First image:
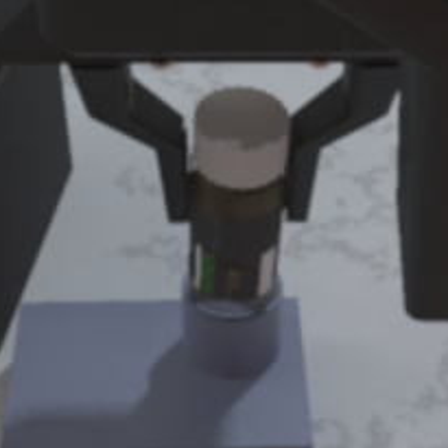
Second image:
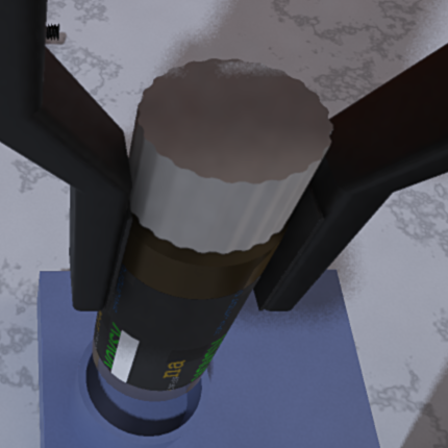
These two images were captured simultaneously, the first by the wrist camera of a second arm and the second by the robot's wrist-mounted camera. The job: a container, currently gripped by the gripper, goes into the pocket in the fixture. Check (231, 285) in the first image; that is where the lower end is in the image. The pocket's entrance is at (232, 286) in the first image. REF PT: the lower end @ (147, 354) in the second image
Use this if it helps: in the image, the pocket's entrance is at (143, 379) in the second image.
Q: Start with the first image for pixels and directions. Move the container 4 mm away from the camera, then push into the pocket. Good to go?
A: No. Swing the container's upper end 3° left and 8° away from the camera, pivoting on its lower end. Then make that move, and slide it straight in.
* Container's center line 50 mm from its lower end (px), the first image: (240, 150)
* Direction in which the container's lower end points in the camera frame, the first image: [-0.07, 0.57, 0.82]
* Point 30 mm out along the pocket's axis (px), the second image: (182, 324)
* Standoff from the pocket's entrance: 4 mm
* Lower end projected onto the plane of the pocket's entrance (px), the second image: (142, 361)
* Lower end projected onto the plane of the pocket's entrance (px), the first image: (231, 296)
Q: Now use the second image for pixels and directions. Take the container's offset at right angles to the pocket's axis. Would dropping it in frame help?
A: Yes
